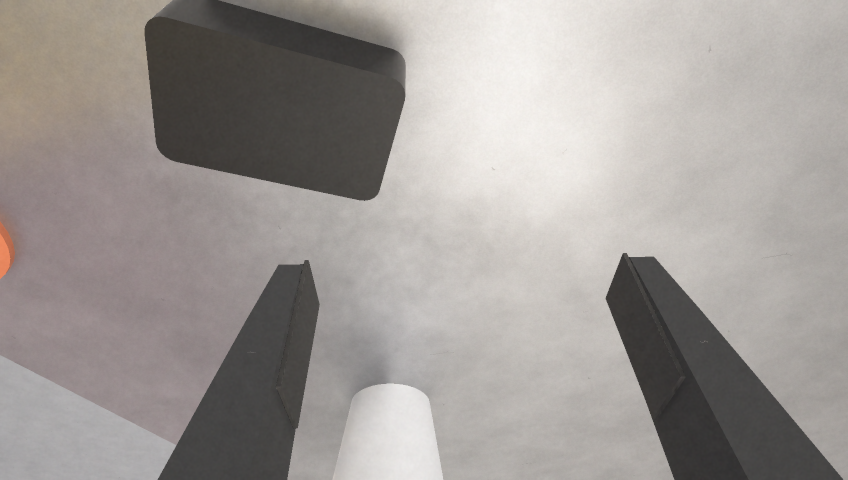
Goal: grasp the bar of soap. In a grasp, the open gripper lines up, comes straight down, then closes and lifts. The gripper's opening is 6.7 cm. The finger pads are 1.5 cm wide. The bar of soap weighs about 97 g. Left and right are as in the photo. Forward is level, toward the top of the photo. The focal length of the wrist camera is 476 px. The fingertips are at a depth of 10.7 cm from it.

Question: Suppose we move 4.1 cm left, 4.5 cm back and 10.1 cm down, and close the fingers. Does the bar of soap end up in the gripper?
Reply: No

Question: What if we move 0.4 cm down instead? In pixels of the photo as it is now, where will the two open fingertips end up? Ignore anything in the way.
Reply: [317, 269] and [607, 262]

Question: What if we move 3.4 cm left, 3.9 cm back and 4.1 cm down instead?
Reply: [249, 270] and [445, 266]
